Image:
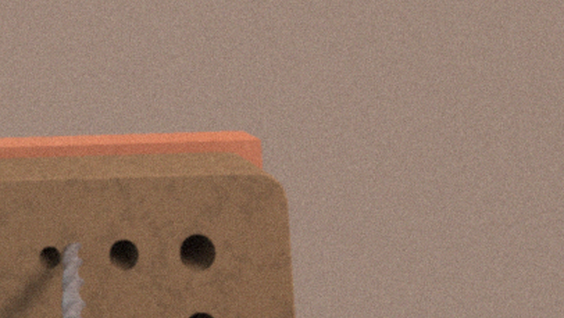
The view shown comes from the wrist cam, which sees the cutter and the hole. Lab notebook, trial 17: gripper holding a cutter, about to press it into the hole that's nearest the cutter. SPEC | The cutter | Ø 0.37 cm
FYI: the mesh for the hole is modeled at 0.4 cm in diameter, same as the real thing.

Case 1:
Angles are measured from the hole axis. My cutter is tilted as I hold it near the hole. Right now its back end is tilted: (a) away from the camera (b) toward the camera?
a
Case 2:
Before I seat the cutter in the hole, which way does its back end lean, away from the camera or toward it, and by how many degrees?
Away from the camera, by 2 degrees.
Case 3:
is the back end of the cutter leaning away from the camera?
yes
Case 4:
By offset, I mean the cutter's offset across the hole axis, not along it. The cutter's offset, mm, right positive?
4 mm
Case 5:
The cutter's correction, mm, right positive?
-4 mm
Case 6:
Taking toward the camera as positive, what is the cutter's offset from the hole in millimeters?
2 mm
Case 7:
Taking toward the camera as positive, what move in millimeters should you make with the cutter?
-2 mm
